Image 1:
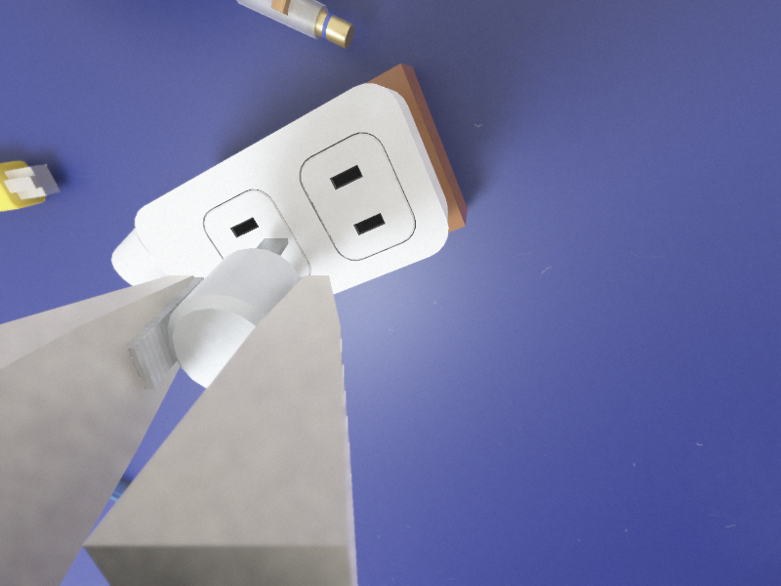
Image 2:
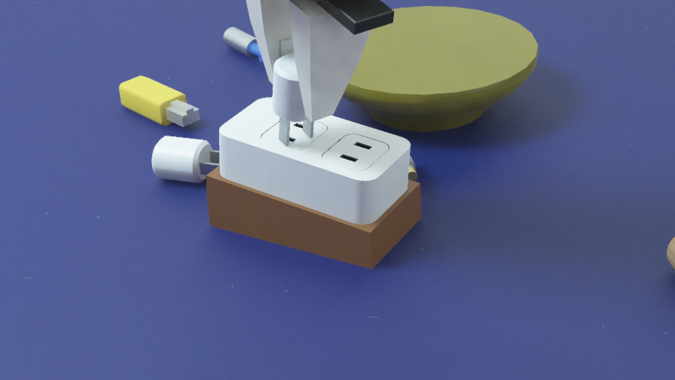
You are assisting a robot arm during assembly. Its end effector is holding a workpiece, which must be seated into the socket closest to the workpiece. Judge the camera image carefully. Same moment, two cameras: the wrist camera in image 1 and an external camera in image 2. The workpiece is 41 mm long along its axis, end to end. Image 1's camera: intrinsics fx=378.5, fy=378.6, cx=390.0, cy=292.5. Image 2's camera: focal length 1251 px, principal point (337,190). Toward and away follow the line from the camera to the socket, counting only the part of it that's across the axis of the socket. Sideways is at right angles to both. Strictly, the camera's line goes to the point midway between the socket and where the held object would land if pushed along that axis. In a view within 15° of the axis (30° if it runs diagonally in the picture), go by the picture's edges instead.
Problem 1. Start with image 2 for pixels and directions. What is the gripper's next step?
Swing the workpiece's tail end 7 deg further from the camera, pivoting on its tip. Roll it 26 deg anticlockwise, as seen from its tail end. Move the workpiece 1 mm to the left and 7 mm further from the camera. Then push it straight in.
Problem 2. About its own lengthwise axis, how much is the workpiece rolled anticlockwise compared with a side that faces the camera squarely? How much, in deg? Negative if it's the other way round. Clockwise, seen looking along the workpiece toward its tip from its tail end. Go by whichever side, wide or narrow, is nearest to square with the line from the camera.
35
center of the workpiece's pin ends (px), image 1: (279,262)
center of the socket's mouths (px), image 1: (257,248)
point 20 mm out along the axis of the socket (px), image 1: (218,277)
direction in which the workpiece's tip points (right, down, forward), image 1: [0.00, -0.48, 0.88]
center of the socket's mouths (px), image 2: (294,132)
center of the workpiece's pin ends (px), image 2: (295,138)
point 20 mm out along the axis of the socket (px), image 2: (295,92)
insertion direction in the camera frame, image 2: [-0.03, 0.84, 0.53]
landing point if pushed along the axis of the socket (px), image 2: (295,140)
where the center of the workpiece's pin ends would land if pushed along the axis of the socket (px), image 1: (281,261)
